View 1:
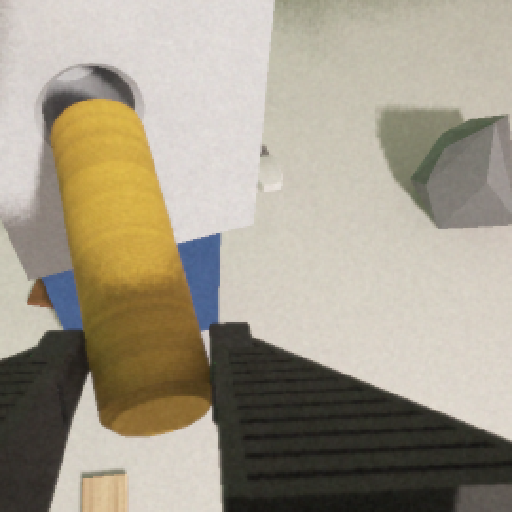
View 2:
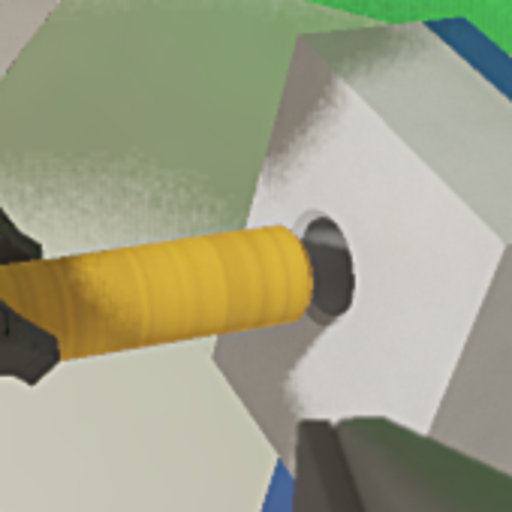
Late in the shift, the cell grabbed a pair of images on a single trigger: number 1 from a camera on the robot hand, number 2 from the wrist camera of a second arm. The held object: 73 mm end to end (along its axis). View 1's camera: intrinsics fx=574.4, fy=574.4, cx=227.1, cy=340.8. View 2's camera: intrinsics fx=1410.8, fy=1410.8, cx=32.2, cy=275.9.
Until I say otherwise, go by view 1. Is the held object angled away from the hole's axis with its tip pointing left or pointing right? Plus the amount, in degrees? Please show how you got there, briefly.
Tip at [97, 132]
50 mm back along its center line: [137, 309]
If it were straight, that would be at [155, 297]
The difference has a component of 21.0 px left
At about 5.15 px/mm, that's 21.0 / 5.15 = 4.1 mm
Its back end leans asin(4.1 / 50) = 5° that way, so its tip points right
Final answer: right, 5°

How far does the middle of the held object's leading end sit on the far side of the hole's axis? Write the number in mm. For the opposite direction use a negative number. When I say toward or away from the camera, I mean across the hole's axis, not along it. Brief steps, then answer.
View 1: tip at [97, 132], hole at [91, 114]
View 2: tip at [293, 272], hole at [319, 268]
Let g be the gap along the axis, d the offset away from view 1's camera, and s the offset to the right in view 1
s ≈ 0.0 mm
In view 1 it looks 4.0 mm out along the axis: 0.61 g + 0.8 d = 4.0
In view 2 it looks -0.2 mm across the axis (down is positive): 0.79 d + 0.61 s = -0.2
Solving: g = 6.9 mm, d = -0.3 mm
Final answer: -0.3

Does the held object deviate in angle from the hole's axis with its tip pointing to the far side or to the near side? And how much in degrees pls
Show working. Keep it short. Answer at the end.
Tip at [97, 132]
50 mm back along its center line: [137, 309]
If it were straight, that would be at [155, 297]
The difference has a component of 6.5 px to the far side
At about 2.93 px/mm, that's 6.5 / 2.93 = 2.2 mm
Its back end leans asin(2.2 / 50) = 3° that way, so its tip points to the near side
Final answer: near side, 3°
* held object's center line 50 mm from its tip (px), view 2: [78, 306]
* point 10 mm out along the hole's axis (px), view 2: [281, 275]
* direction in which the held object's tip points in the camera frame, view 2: [0.95, -0.14, 0.27]
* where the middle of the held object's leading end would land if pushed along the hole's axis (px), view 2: [320, 267]
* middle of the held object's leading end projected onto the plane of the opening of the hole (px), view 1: [91, 113]

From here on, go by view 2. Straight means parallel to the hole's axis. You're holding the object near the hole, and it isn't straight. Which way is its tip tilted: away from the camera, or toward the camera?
toward

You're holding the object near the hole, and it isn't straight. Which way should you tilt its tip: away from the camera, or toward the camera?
away
